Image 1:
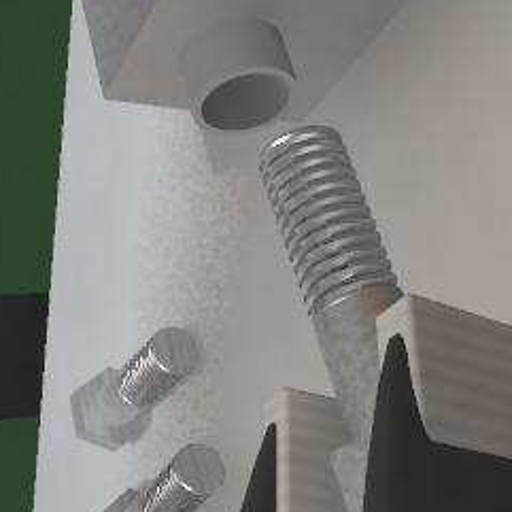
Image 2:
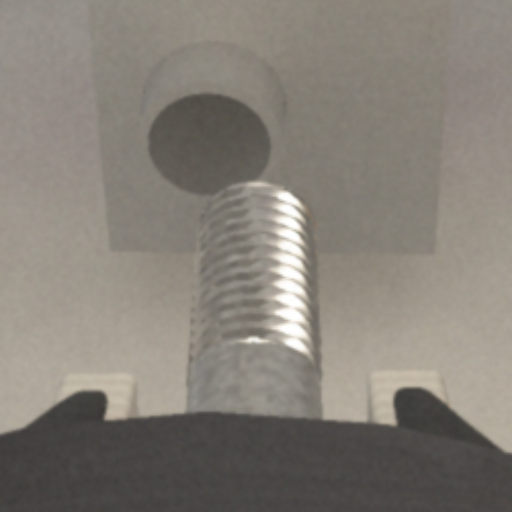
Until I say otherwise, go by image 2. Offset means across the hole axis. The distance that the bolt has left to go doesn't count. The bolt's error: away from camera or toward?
Away from the camera.
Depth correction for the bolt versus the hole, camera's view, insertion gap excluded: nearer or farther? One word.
nearer
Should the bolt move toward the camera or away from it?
toward
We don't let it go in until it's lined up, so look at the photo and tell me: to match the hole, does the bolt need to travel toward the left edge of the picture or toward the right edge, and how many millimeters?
Toward the left edge, 5.6 mm
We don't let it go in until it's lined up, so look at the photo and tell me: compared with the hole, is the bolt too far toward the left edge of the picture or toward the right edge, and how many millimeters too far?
Toward the right edge, 5.6 mm
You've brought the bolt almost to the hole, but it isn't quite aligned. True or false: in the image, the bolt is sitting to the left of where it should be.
False
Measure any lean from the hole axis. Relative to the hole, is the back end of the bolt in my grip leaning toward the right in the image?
Yes
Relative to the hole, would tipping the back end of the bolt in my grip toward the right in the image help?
No
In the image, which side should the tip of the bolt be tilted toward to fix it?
Right
